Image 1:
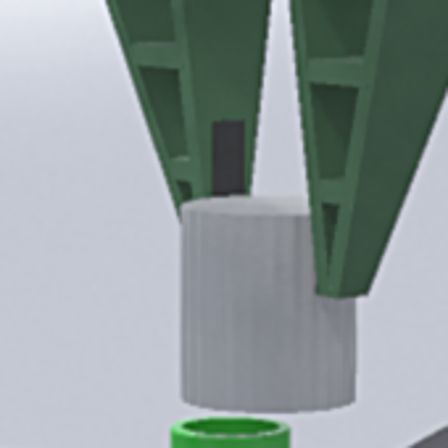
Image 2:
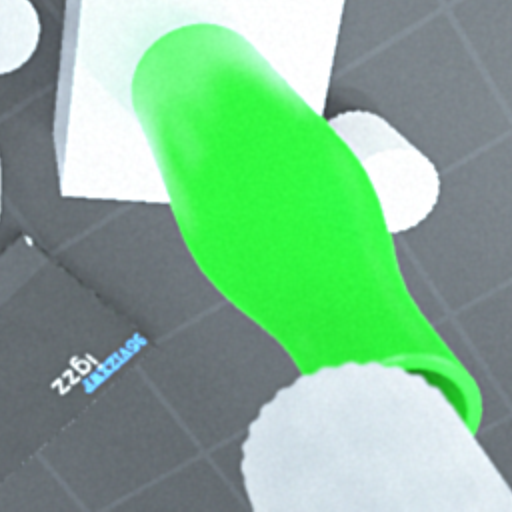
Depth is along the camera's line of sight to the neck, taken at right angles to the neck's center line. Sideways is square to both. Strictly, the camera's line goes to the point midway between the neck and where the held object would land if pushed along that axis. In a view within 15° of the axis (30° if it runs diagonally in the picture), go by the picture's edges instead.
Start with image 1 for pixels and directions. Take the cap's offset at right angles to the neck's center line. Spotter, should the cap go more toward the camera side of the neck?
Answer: No
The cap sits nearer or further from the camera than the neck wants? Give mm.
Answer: Nearer, 6.9 mm.
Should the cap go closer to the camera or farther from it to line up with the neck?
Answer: Farther
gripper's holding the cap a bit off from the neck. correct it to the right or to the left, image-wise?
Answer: to the left
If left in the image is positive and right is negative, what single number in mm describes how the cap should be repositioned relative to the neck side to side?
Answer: +5.2 mm
